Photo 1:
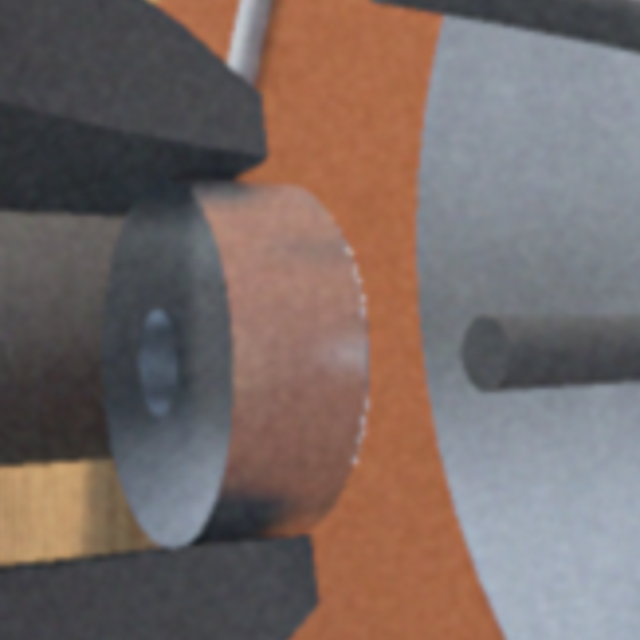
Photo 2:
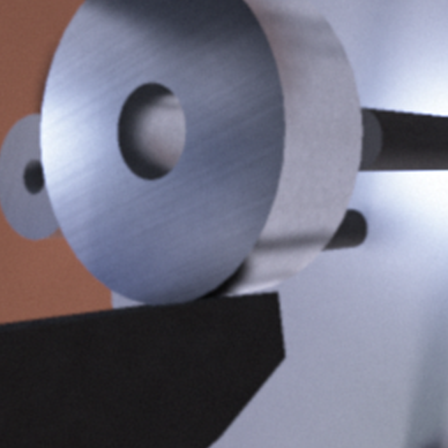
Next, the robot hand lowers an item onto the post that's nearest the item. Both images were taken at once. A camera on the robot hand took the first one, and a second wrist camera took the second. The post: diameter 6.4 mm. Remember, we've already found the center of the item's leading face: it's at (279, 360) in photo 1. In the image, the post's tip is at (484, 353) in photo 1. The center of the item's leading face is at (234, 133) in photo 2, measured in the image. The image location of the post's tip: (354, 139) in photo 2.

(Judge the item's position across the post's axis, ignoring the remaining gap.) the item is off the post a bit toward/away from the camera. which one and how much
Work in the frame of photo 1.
away, 1 mm

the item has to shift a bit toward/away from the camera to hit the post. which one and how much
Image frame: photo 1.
toward, 1 mm

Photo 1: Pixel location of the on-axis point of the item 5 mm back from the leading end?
(217, 361)

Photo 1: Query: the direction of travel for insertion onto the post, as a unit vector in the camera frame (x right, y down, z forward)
[0.87, -0.03, 0.50]

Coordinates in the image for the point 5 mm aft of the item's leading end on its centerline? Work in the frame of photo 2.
(192, 132)

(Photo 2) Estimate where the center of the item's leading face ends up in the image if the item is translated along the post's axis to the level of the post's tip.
(359, 139)

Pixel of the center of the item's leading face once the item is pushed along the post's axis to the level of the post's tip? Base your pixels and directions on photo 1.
(480, 353)
